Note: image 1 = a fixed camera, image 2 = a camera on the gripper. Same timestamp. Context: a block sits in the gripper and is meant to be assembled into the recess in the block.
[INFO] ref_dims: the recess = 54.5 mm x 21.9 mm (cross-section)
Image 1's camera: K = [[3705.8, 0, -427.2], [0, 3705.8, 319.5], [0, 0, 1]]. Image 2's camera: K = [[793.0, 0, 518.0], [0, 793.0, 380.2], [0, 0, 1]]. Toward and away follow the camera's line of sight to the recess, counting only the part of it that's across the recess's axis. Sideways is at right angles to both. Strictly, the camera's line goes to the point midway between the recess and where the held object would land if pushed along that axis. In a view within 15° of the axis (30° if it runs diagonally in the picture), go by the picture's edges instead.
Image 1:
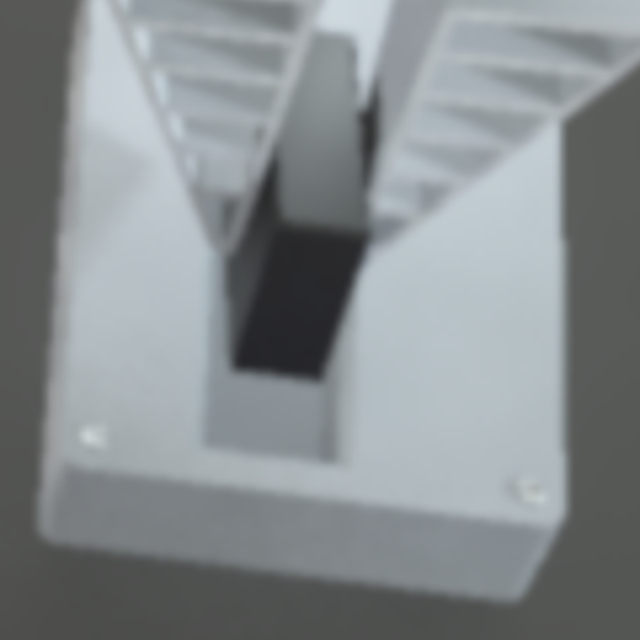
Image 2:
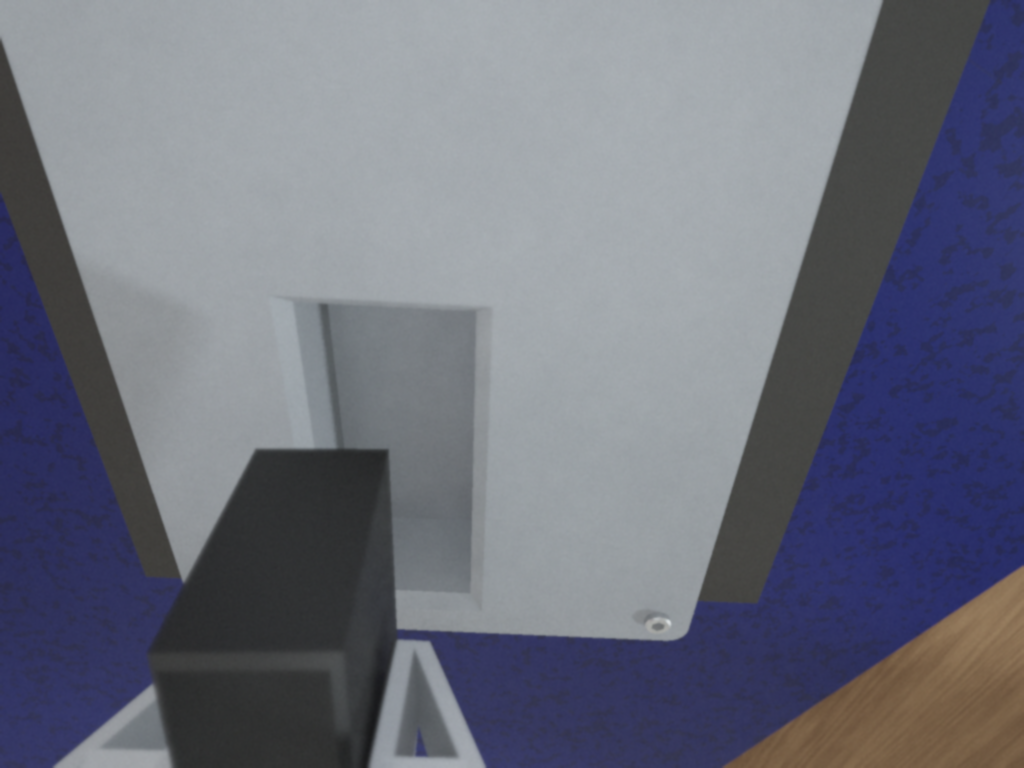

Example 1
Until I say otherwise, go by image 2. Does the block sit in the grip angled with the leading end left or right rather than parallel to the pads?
Left
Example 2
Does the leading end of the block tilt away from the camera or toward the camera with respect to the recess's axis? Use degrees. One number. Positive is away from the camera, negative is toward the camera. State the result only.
13.8
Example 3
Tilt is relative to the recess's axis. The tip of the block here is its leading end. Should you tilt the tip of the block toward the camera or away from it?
toward
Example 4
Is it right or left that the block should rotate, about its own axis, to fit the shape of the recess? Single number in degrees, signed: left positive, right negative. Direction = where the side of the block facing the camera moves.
-1.2
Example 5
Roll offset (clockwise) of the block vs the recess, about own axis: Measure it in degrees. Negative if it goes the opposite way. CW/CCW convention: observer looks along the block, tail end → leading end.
-1.2
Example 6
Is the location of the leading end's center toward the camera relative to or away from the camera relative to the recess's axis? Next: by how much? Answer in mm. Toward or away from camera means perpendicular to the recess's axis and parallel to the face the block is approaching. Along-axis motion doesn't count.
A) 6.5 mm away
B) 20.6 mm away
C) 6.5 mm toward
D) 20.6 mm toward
A
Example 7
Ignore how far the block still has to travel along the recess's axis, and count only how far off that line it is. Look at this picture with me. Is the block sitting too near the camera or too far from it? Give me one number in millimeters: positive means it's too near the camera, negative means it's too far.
-6.5 mm
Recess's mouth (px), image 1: (277, 308)
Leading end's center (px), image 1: (268, 276)
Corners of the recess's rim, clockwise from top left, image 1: (218, 164), (347, 180), (340, 458), (205, 441)
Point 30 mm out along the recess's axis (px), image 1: (313, 208)
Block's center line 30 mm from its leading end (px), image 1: (312, 139)
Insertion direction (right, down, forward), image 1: [-0.03, 0.52, 0.85]
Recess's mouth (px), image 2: (393, 479)
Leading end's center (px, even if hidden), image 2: (338, 609)
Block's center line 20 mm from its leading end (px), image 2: (305, 742)
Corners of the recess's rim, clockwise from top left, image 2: (288, 310), (475, 320), (469, 603), (332, 597)
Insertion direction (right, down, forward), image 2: [0.01, -0.62, 0.79]
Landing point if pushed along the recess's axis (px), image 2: (361, 506)
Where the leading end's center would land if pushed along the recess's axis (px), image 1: (248, 333)
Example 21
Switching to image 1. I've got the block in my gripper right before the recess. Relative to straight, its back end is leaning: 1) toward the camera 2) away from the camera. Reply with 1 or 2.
2
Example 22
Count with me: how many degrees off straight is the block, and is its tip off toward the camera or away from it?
13.8 degrees, toward the camera.
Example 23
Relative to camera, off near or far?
Near
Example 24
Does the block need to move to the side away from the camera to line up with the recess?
Yes
